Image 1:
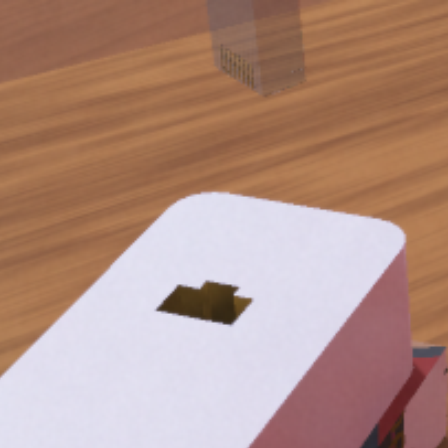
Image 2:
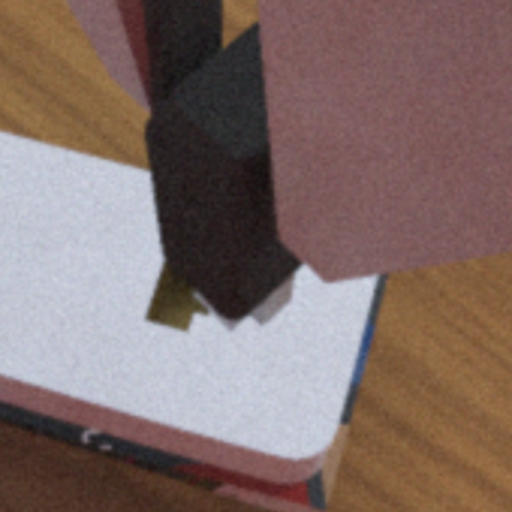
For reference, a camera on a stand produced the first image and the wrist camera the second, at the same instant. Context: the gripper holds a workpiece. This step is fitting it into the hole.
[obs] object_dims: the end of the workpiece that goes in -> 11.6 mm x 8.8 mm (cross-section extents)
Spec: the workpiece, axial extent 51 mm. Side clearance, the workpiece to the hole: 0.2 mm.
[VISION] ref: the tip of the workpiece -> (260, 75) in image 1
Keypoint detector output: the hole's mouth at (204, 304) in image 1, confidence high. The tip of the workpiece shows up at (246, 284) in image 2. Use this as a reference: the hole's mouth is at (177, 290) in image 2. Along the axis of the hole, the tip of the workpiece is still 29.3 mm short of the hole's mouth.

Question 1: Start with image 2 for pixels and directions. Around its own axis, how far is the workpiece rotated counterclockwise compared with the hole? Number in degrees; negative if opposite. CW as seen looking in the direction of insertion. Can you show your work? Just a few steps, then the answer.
Across its tip, its midline runs from (221, 260) to (270, 308)
Matched to the hole, that would run from (212, 275) to (279, 293)
So it's rolled about 30° clockwise
=> -30
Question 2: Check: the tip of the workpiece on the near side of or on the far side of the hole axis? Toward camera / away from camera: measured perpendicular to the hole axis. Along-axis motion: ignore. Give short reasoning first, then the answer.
Image 2: tip at (246, 284), hole at (177, 290)
Image 1: tip at (260, 75), hole at (204, 304)
Let g be the gap along the axis, d the offset away from image 2's camera, and s the offset to the right in image 2
s ≈ 9.4 mm
In image 2 it looks -0.3 mm out along the axis: 0.33 g + 0.94 d - 0.08 s = -0.3
In image 1 it looks 28.5 mm out along the axis: 0.85 g + 0.12 d + 0.52 s = 28.5
Solving: g = 29.2 mm, d = -9.8 mm
=> near side
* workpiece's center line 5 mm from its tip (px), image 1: (255, 39)
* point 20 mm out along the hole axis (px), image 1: (184, 175)
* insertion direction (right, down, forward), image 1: [0.04, 0.76, 0.65]
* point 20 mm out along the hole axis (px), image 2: (171, 242)
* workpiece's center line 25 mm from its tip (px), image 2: (249, 206)
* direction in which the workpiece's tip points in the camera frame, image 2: [-0.01, 0.41, 0.91]
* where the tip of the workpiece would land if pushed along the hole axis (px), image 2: (243, 349)
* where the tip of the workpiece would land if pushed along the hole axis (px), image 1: (282, 267)
